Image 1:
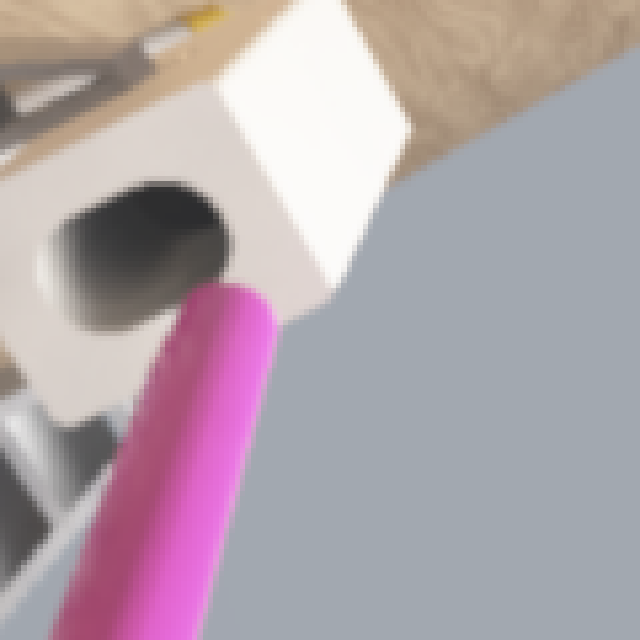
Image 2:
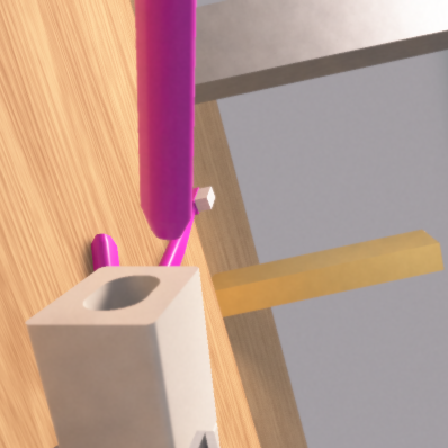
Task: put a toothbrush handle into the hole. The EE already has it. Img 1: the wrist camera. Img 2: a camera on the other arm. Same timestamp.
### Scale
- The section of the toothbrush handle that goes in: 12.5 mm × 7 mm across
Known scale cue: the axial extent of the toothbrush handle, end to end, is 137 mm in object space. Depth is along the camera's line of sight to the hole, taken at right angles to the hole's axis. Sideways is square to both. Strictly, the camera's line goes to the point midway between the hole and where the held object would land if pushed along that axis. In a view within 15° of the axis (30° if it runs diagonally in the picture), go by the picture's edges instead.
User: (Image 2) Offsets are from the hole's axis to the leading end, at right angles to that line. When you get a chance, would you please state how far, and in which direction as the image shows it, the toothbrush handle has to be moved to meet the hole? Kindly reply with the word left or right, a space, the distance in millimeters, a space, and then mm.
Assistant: left 8.2 mm
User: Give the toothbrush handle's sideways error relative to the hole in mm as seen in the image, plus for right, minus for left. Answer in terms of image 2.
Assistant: +8.2 mm
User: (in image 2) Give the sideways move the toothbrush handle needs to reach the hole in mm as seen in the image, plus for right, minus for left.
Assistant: -8.2 mm
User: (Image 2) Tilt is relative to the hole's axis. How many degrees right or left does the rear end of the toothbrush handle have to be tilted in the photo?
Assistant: 6.5° left.
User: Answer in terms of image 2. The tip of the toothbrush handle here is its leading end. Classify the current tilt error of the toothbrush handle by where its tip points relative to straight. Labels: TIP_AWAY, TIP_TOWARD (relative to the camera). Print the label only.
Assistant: TIP_AWAY
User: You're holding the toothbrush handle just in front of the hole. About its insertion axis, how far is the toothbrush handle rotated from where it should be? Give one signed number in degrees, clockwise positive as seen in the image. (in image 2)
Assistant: -33.9°
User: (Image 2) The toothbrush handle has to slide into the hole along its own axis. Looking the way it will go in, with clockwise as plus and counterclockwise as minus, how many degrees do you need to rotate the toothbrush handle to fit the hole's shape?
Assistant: +33.9°
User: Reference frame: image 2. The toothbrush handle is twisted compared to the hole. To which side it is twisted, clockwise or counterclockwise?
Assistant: Counterclockwise
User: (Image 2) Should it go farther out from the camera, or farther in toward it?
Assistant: Farther in toward the camera, 2.1 mm.
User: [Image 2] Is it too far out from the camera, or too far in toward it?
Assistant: Too far out from the camera, 2.1 mm.
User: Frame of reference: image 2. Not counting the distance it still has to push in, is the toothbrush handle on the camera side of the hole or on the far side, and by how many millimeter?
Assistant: On the far side, 2.1 mm.
